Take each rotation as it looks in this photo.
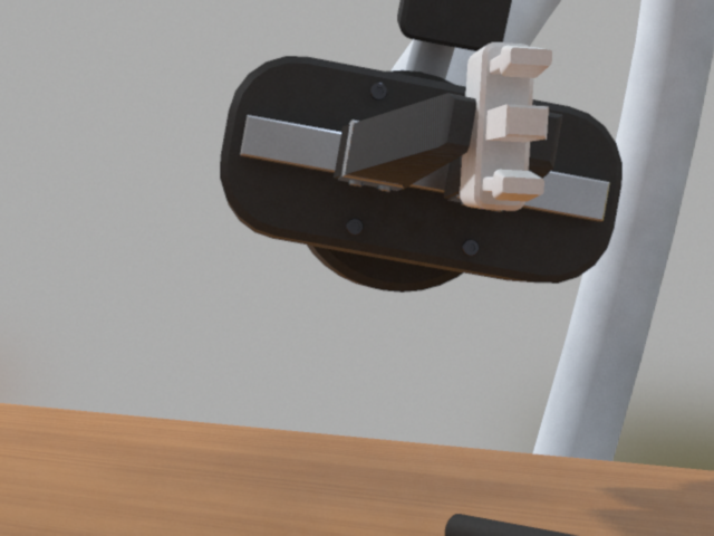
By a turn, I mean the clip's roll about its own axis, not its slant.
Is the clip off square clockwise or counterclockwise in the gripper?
Counterclockwise
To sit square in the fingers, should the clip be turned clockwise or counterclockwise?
Clockwise
